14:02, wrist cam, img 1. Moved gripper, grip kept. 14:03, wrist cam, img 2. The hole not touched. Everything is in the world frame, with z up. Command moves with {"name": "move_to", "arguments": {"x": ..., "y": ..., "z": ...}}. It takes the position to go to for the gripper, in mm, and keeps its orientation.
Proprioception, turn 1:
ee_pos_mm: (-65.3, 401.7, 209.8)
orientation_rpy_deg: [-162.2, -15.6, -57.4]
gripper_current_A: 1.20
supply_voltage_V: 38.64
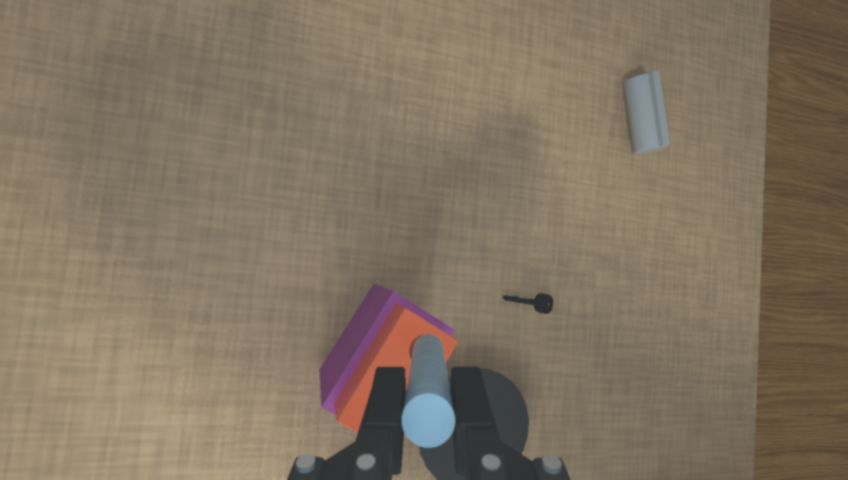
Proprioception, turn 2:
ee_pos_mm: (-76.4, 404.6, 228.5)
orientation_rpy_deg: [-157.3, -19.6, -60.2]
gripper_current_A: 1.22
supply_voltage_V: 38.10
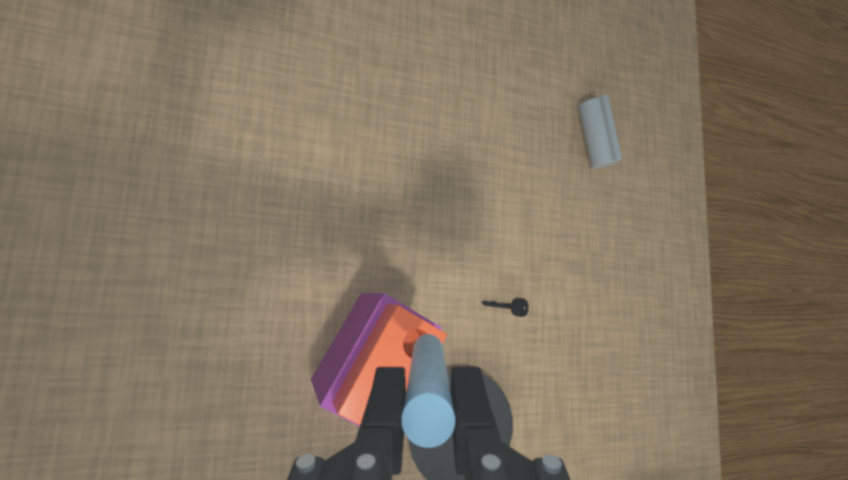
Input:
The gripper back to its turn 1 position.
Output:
{"name": "move_to", "arguments": {"x": -65.3, "y": 401.7, "z": 209.8}}
